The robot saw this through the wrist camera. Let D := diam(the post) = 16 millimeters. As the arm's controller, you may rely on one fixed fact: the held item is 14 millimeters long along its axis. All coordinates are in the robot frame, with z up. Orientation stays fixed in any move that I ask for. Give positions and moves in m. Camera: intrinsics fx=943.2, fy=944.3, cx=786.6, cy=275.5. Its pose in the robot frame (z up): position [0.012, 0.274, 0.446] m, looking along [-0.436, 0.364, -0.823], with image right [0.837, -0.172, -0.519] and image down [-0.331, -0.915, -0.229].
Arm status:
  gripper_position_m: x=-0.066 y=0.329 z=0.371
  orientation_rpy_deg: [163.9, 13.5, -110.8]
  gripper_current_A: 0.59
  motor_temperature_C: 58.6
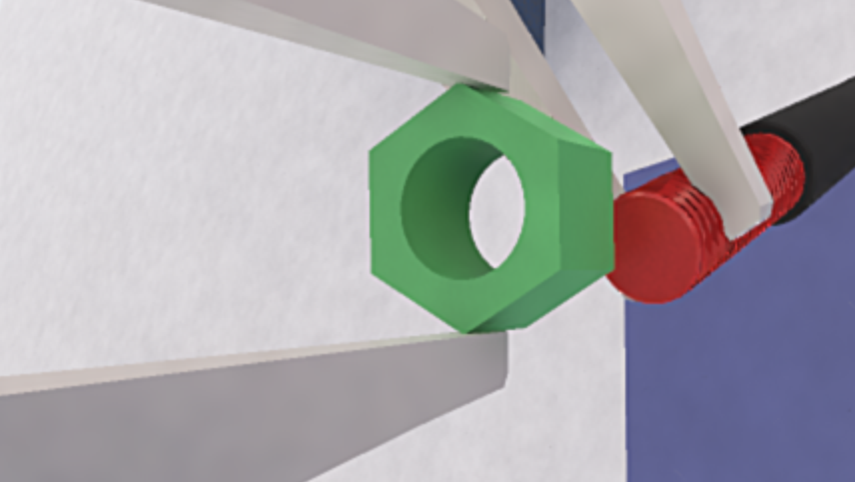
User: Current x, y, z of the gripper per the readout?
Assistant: x=-0.066 y=0.329 z=0.371
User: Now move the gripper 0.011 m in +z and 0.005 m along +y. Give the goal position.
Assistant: x=-0.066 y=0.334 z=0.382
